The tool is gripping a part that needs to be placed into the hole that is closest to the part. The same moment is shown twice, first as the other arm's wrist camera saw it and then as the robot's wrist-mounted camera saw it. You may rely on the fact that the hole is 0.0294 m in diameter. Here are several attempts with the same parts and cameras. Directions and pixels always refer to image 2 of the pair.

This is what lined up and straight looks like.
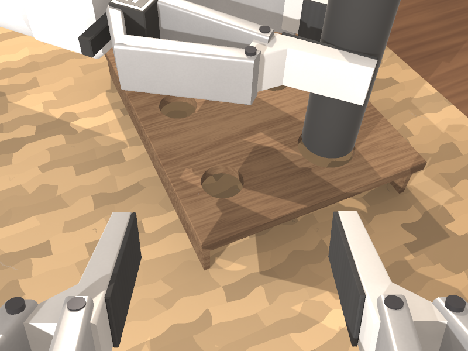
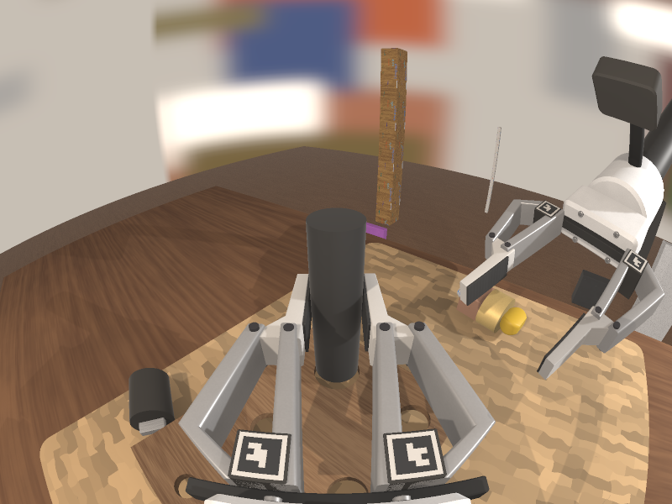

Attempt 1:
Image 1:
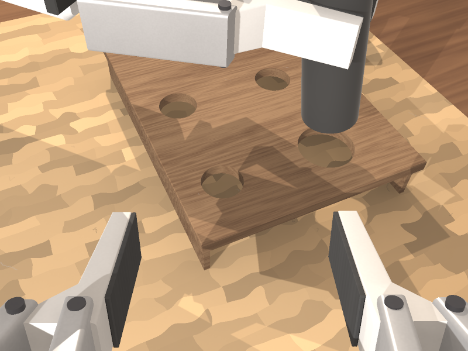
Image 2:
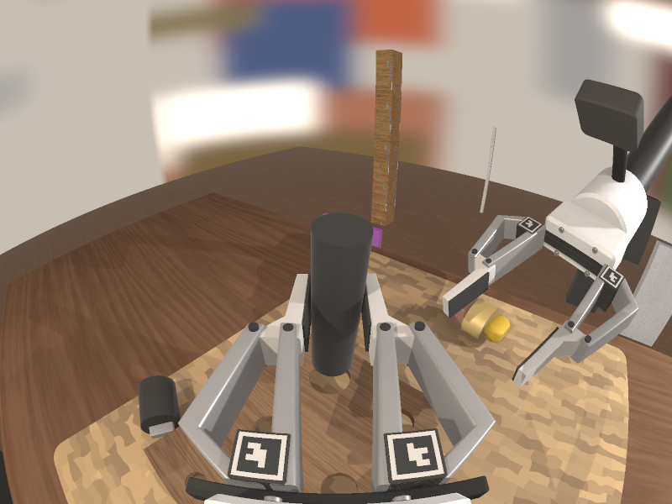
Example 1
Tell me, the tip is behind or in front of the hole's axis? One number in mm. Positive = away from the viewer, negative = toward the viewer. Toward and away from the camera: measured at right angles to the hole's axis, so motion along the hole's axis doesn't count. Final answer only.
-2.1

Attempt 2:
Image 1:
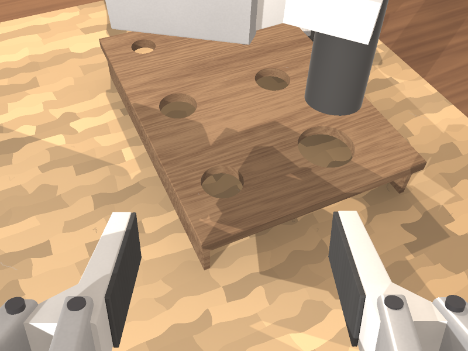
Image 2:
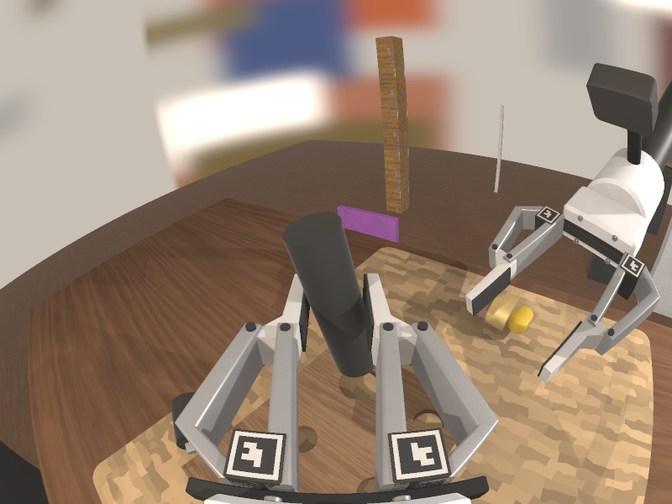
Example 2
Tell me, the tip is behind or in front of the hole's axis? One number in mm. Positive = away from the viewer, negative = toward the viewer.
-2.3

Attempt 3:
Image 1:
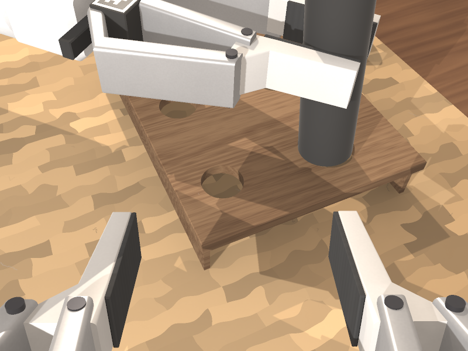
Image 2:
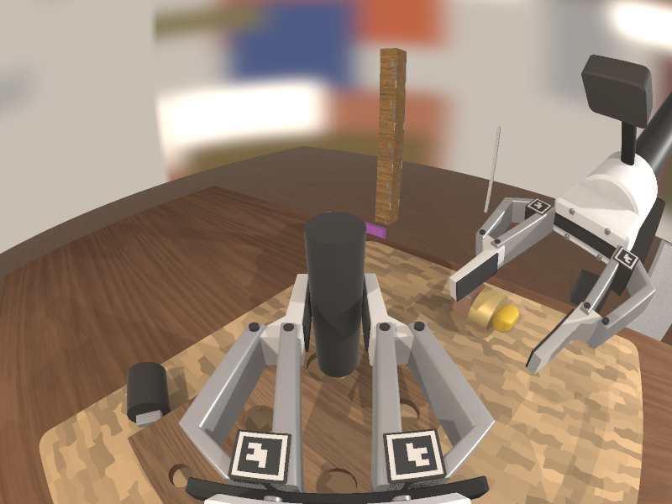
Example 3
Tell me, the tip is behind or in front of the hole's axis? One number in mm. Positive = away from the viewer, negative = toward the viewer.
0.1
